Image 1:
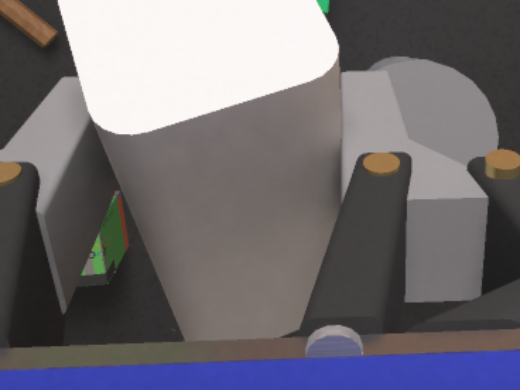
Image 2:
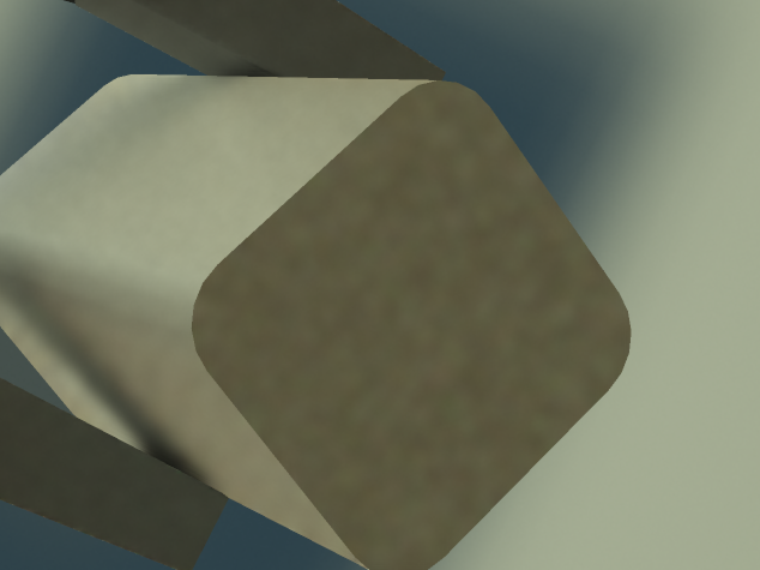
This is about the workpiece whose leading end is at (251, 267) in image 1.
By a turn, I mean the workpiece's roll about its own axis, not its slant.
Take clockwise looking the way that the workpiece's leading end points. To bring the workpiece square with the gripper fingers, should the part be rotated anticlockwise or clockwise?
clockwise
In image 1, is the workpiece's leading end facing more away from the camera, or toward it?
away
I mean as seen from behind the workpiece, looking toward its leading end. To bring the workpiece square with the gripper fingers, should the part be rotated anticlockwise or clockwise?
clockwise
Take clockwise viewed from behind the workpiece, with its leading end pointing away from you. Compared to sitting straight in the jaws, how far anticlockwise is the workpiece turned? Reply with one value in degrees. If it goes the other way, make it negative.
21
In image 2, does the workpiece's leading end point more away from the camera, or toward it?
toward
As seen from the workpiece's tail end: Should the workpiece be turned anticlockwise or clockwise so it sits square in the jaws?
clockwise
